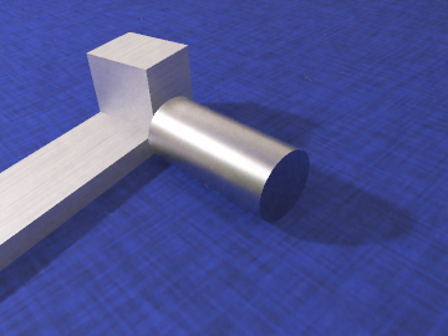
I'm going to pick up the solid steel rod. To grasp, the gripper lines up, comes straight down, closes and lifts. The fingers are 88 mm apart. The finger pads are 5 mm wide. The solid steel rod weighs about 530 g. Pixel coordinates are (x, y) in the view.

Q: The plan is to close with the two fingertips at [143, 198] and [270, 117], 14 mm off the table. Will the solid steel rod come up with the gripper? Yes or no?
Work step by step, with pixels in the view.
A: Way in: clear.
The fingers overlap it by 20 mm from their tips.
Width at the pads: 34 mm
Once gripped, the pads press on it head-on.
Weight: about 530 g
Center of mass: [224, 154], 8 mm horizontally from the middle of where it's gripped
The pads can hold that.
Answer: Yes
